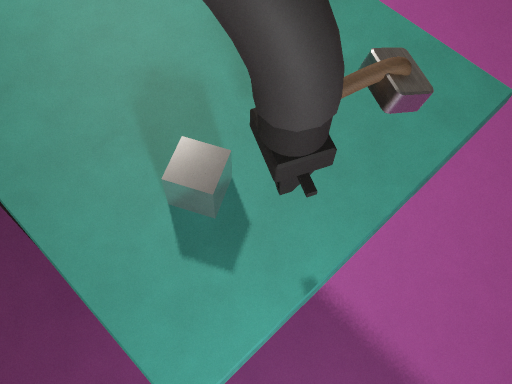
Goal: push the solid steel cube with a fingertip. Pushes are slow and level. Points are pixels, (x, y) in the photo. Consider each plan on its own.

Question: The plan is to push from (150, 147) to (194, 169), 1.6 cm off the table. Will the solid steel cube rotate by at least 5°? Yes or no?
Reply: Yes

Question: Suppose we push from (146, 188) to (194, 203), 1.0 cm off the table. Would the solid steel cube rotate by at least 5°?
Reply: Yes

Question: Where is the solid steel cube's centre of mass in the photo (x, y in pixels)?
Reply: (198, 177)

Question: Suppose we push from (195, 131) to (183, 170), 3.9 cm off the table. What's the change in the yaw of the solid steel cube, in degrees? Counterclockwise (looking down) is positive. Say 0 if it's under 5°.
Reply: 42

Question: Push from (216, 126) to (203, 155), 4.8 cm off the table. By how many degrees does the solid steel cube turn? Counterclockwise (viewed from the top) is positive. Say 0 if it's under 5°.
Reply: 0

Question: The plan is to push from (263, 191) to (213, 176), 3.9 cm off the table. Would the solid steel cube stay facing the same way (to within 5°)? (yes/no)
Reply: yes
